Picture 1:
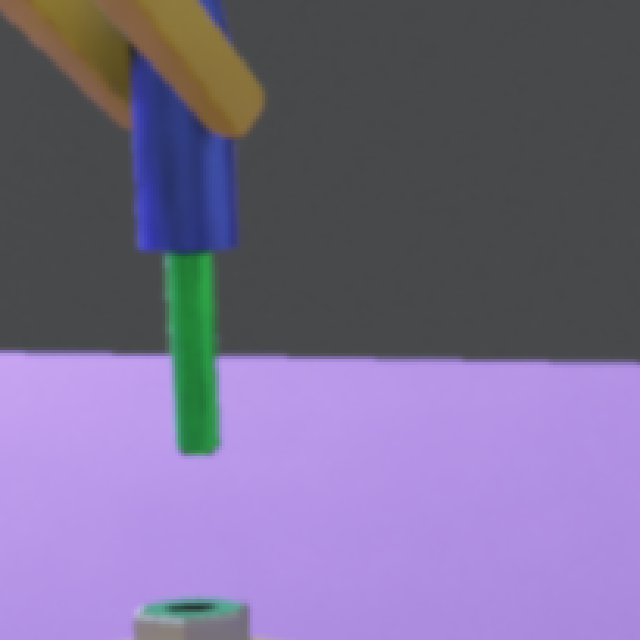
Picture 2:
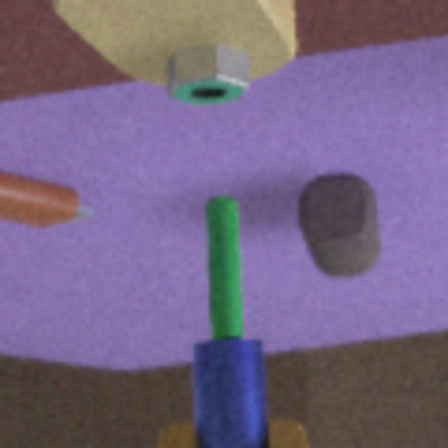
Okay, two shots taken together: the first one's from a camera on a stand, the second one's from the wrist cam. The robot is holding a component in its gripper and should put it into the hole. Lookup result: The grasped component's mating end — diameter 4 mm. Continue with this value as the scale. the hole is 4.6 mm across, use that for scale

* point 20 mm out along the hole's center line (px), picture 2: (214, 249)
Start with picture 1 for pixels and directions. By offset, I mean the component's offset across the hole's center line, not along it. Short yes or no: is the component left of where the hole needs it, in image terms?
No
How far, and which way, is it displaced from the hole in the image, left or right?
1 mm right
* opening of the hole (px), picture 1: (191, 607)
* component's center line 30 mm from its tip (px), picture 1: (182, 104)
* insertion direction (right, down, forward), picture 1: [0.01, 0.97, 0.23]
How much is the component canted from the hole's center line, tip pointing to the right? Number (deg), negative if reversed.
0
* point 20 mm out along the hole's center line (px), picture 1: (180, 379)
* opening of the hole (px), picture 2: (208, 92)
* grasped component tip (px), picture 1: (198, 453)
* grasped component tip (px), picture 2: (221, 199)
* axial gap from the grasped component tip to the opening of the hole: 13 mm
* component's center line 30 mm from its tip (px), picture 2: (231, 443)
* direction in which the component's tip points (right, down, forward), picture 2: [-0.04, -0.95, 0.29]
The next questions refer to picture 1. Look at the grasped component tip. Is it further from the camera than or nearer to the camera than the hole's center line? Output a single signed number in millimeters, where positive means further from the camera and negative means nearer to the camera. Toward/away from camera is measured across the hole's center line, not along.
2
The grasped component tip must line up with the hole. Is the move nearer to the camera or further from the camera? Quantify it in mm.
nearer, 2 mm
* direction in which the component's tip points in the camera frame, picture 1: [0.01, 0.97, 0.23]
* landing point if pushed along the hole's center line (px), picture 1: (205, 602)
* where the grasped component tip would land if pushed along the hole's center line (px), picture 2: (216, 98)
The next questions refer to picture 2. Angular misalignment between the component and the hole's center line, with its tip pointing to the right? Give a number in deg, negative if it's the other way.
0
